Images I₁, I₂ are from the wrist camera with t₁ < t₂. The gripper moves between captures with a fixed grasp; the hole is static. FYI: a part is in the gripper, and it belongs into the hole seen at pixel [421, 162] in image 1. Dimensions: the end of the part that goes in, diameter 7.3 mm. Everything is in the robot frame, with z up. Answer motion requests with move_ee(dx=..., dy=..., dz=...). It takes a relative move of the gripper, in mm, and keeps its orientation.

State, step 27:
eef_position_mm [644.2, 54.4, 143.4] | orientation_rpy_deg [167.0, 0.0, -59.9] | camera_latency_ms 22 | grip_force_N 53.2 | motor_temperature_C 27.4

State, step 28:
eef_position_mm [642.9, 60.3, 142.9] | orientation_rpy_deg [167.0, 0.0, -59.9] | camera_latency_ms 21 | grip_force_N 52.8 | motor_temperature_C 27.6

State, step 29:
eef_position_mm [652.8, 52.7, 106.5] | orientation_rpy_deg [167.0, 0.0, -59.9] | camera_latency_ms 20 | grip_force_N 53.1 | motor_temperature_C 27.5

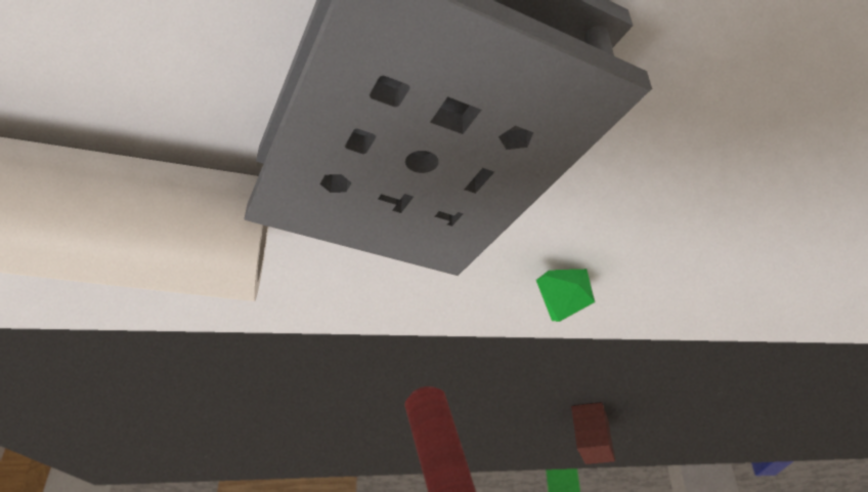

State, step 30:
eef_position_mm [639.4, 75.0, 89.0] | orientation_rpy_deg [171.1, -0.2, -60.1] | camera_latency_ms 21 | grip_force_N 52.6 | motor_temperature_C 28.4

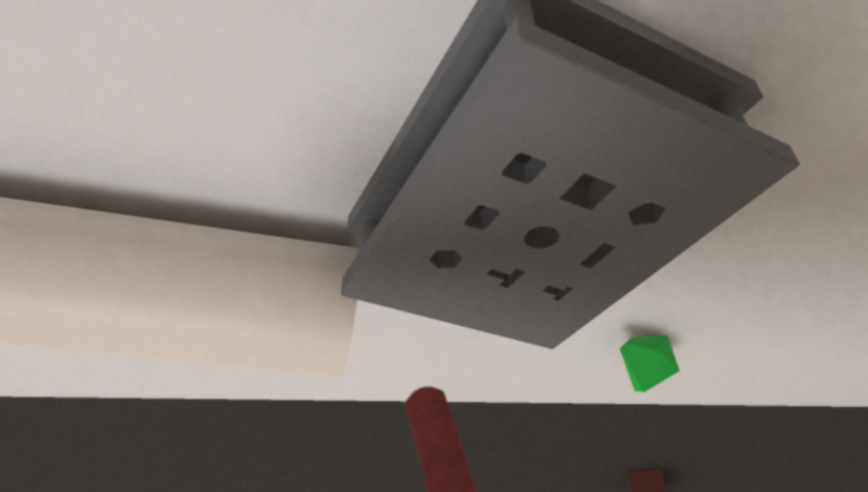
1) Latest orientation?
[171.1, -0.2, -60.1]
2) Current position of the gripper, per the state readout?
[639.4, 75.0, 89.0]
